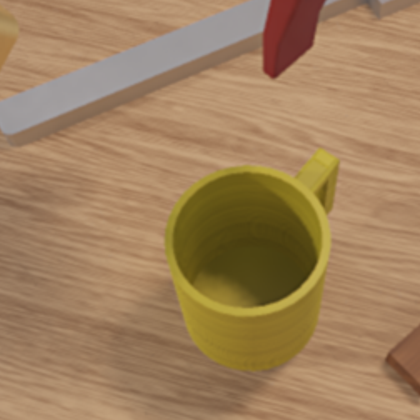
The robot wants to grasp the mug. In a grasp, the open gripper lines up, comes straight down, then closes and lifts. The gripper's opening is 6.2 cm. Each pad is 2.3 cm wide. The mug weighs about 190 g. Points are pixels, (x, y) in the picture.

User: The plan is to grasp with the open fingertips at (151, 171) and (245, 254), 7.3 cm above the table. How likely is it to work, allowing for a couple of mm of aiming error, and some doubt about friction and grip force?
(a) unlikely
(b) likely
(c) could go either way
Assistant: b
